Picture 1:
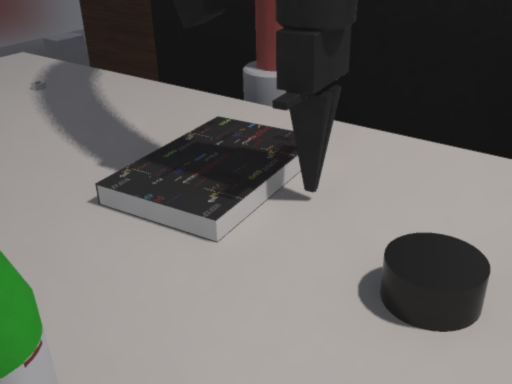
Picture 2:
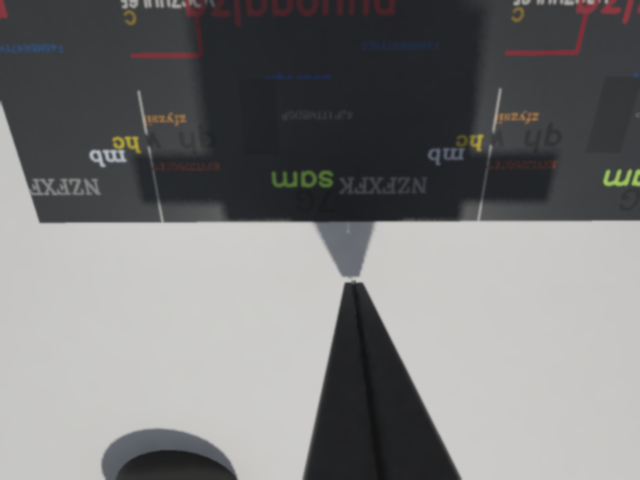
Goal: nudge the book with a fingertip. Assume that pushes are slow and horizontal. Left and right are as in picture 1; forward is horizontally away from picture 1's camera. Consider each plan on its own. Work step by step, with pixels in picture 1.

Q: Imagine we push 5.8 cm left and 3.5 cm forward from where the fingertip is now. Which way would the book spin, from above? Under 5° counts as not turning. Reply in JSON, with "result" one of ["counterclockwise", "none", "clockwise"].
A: Center of mass: (217, 167)
Path: (310, 190) to (242, 173)
Looking along the push, its line passes 0.3 cm right of the center of mass.
That leaves almost no lever to turn it.
Answer: {"result": "none"}

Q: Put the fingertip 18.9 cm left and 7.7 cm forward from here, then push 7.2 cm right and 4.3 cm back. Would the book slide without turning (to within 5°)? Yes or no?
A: Center of mass: (217, 167)
Path: (108, 157) to (177, 175)
Looking along the push, its line passes 2.8 cm right of the center of mass.
Pushing on the right turns it counterclockwise.
Answer: No

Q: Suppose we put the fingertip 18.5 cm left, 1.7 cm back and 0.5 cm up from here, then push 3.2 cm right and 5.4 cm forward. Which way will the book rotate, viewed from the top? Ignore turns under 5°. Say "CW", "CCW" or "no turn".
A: Center of mass: (217, 167)
Path: (84, 199) to (136, 169)
Looking along the push, its line passes 5.8 cm left of the center of mass.
Pushing on the left turns it clockwise.
Answer: CW
